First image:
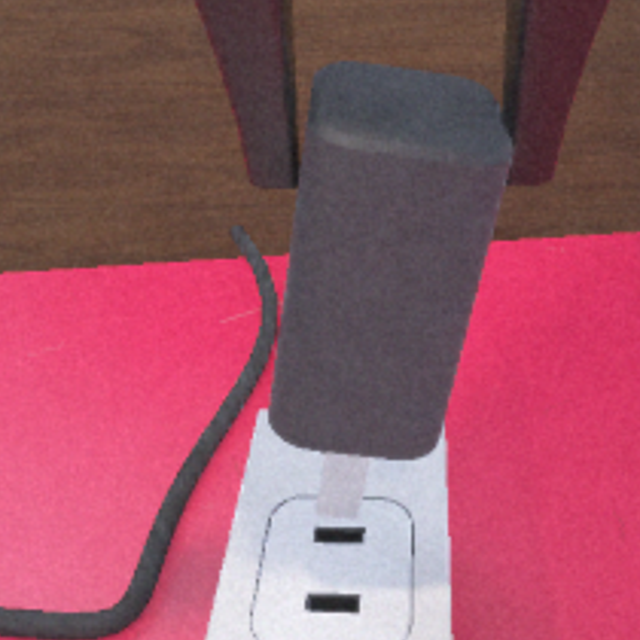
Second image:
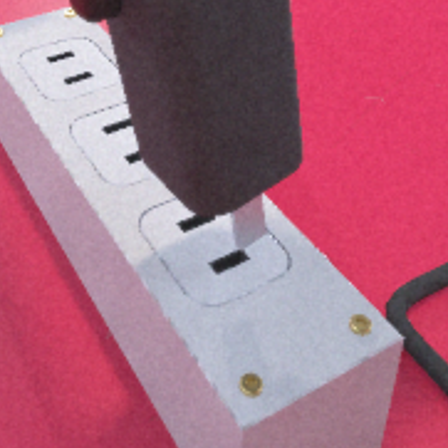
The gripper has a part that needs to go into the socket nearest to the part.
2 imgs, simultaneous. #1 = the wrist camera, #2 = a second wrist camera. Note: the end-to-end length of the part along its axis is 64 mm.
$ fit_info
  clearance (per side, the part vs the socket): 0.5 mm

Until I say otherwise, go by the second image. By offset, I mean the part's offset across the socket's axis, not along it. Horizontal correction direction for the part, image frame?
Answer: left

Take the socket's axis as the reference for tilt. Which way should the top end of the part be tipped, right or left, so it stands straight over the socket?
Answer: It should be tipped right.

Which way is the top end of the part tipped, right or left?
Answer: It's tipped left.

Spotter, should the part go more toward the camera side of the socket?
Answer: No

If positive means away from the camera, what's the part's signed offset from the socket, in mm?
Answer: -5.3 mm

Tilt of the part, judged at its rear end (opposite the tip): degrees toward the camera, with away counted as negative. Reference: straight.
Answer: 5°

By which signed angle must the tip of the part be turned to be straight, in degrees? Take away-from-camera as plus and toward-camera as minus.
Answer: -5°

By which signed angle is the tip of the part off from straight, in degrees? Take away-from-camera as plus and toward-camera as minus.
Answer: +5°
